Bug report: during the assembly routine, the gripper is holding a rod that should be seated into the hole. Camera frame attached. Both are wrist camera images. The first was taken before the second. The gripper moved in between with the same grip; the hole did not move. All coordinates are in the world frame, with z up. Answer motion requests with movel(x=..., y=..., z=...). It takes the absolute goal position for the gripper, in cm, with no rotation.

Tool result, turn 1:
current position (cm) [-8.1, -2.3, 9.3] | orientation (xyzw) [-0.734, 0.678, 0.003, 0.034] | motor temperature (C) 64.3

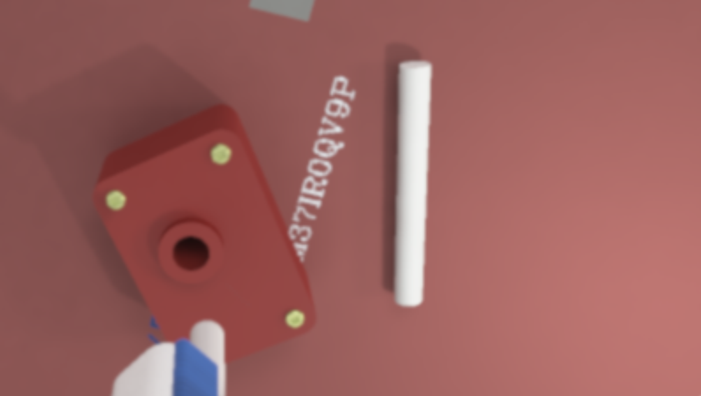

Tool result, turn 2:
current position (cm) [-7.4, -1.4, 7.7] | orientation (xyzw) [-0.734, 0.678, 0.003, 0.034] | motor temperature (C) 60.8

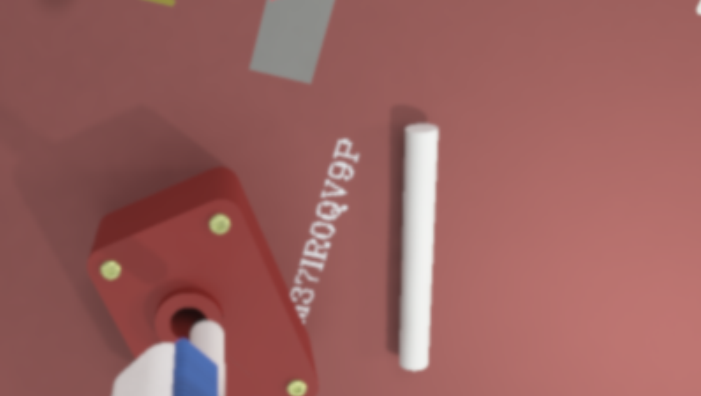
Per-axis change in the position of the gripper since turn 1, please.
[0.7, 0.9, -1.6]
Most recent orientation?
[-0.734, 0.678, 0.003, 0.034]
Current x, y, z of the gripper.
[-7.4, -1.4, 7.7]
